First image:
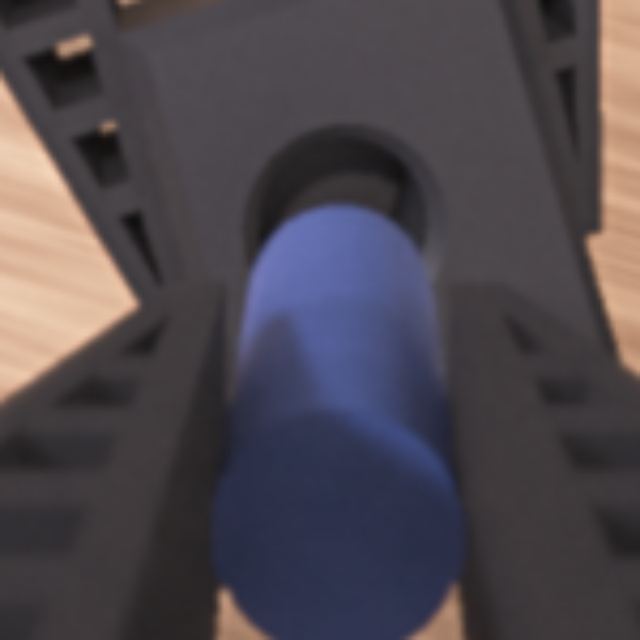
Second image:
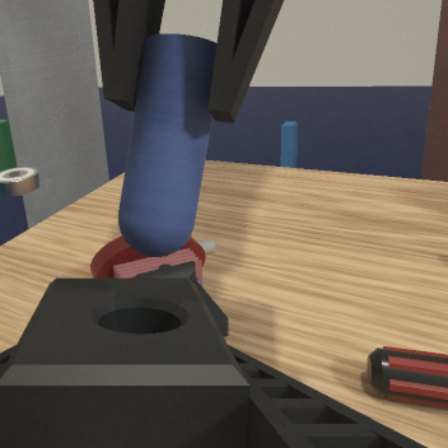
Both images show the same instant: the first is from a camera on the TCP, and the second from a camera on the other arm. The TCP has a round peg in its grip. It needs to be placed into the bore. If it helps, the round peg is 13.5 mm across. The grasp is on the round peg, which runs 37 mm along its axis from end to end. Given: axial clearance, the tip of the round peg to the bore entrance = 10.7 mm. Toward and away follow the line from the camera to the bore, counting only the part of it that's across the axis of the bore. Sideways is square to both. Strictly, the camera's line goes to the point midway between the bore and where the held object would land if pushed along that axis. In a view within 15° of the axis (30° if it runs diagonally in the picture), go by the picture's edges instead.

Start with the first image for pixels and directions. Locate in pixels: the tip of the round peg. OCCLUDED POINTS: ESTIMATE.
[341, 269]
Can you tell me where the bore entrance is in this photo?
[345, 228]
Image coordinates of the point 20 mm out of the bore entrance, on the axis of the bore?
[385, 307]
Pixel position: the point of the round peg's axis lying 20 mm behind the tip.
[339, 387]
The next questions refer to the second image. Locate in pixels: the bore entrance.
[139, 314]
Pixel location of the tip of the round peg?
[150, 255]
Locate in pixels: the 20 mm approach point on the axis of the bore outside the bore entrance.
[139, 202]
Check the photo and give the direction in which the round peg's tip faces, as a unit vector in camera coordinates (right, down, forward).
[-0.16, 0.99, 0.02]
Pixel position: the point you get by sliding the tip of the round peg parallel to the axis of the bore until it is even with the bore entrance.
[149, 315]
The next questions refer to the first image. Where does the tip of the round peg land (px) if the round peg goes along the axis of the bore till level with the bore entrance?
[323, 229]
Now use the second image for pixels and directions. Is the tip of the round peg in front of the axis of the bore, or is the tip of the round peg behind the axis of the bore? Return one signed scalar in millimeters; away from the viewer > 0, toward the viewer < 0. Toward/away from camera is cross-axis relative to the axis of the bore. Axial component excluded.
0
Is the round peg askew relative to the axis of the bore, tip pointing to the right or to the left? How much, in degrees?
9° left
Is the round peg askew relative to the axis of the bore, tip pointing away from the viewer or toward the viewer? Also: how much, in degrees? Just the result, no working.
2° toward
